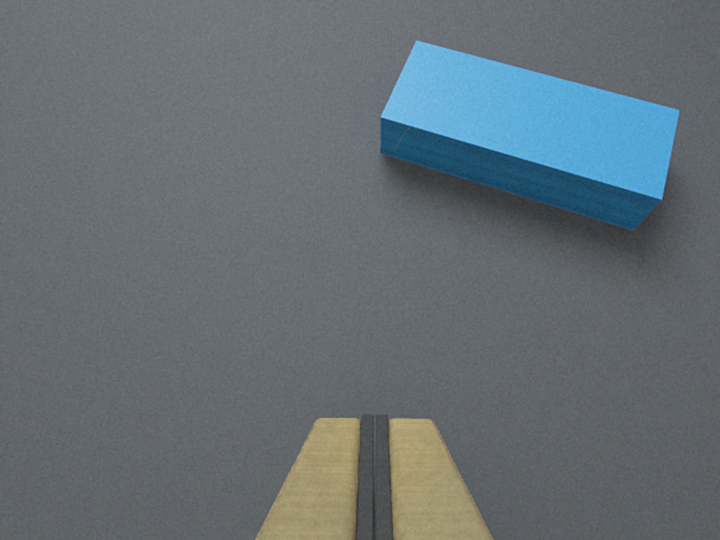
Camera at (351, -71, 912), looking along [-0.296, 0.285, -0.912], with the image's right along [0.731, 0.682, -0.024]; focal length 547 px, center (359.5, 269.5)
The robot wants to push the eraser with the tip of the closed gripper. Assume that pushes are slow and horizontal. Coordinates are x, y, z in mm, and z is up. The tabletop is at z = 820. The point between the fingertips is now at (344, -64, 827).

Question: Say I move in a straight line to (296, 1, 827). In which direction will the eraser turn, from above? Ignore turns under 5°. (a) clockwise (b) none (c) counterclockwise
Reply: a

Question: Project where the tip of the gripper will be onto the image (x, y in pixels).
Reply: (413, 43)

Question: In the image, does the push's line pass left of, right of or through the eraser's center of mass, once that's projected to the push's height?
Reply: Left of it

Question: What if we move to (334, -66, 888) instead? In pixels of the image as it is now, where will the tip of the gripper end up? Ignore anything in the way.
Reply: (190, 190)

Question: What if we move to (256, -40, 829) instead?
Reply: (132, 48)
